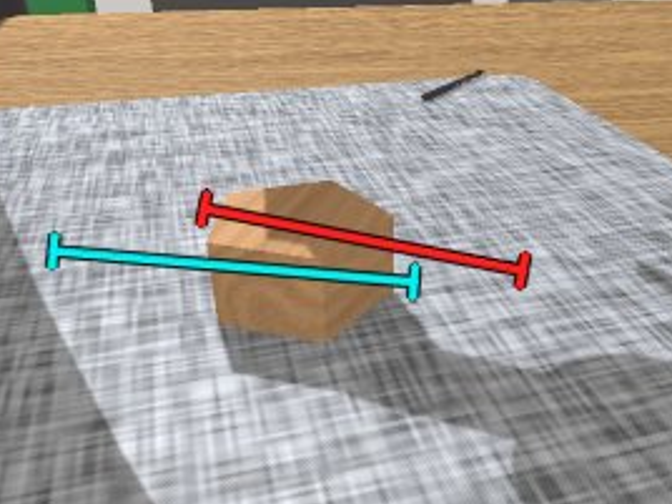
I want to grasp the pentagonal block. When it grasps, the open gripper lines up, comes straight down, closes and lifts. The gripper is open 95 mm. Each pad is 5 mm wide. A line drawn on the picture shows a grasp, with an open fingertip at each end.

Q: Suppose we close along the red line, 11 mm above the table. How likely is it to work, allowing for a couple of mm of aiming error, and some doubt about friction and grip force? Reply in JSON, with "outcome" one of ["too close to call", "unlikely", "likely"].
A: {"outcome": "unlikely"}
